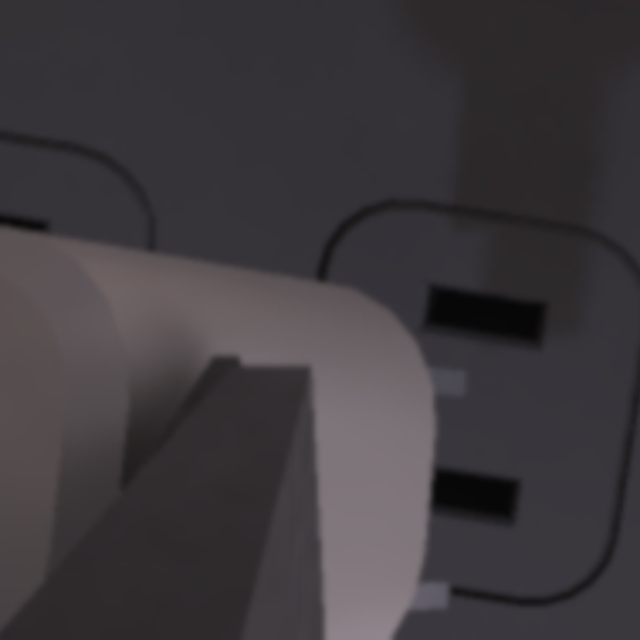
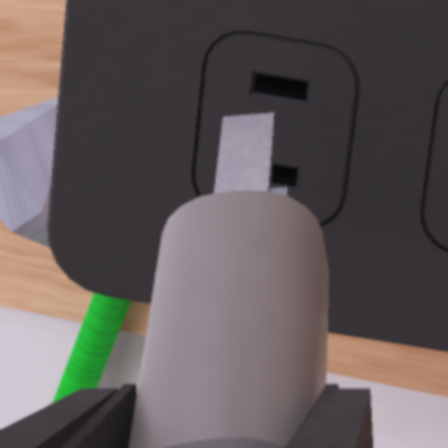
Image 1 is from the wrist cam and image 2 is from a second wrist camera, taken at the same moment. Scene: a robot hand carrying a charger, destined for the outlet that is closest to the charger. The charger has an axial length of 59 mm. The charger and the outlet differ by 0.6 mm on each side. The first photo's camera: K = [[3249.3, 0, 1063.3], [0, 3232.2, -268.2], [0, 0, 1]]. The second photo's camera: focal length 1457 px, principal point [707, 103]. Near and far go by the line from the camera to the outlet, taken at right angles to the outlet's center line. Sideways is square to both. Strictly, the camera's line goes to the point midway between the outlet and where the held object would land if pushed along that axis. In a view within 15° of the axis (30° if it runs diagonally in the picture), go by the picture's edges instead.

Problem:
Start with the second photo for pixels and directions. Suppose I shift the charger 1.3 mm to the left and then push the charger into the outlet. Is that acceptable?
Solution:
Not yet. Tilt the charger's rear end 11° to the left and 25° toward the top of the picture, pivoting on its leading end. Roll it 10° clockwise, as seen from its rear end. Then make that move, and guide it straight in.
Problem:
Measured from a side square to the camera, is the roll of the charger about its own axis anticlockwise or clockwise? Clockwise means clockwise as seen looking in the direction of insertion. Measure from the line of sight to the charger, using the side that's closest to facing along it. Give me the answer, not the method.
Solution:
Anticlockwise
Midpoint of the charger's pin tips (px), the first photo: [410, 486]
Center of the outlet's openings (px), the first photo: [468, 405]
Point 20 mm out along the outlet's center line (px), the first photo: [408, 543]
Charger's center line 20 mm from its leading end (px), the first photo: [276, 483]
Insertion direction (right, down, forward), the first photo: [0.00, -0.21, 0.98]
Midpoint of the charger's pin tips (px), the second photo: [256, 155]
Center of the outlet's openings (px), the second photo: [274, 131]
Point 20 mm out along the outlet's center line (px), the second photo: [229, 167]
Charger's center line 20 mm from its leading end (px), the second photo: [247, 259]
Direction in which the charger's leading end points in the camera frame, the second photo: [-0.19, -0.60, 0.78]
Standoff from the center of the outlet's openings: 12.7 mm
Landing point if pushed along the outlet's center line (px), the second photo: [284, 133]
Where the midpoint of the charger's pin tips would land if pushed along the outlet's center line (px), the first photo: [448, 402]
